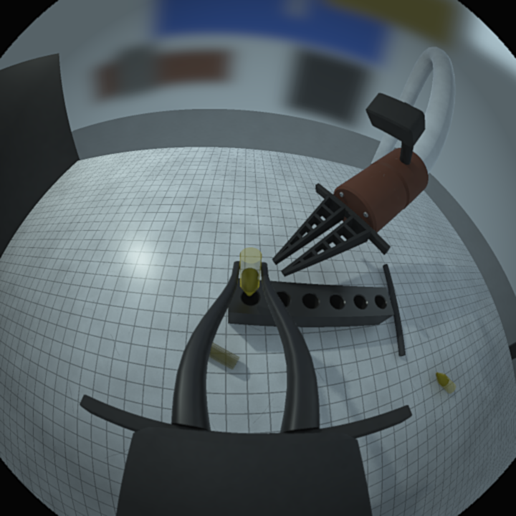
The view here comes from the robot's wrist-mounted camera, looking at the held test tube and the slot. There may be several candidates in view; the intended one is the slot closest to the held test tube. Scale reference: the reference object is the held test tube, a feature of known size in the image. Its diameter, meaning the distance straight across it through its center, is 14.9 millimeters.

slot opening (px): (250, 296)
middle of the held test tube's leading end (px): (249, 293)
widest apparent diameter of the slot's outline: 19 px
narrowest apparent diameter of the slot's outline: 16 px
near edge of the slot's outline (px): (248, 305)
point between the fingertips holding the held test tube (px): (250, 263)
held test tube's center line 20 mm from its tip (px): (249, 279)
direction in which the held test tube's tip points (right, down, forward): [-0.05, 0.69, 0.73]
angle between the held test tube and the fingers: 72.3 degrees
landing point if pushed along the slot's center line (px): (248, 298)
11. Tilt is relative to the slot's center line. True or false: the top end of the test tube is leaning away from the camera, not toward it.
True
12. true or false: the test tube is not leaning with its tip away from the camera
true
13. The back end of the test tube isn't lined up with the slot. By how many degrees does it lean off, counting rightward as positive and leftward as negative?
-4.8°
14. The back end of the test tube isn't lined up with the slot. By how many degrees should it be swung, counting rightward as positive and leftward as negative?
+4.8°
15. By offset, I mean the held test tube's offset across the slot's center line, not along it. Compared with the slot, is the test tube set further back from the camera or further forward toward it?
Further forward
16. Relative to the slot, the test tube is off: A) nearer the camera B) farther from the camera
A
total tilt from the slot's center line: 6.9 degrees
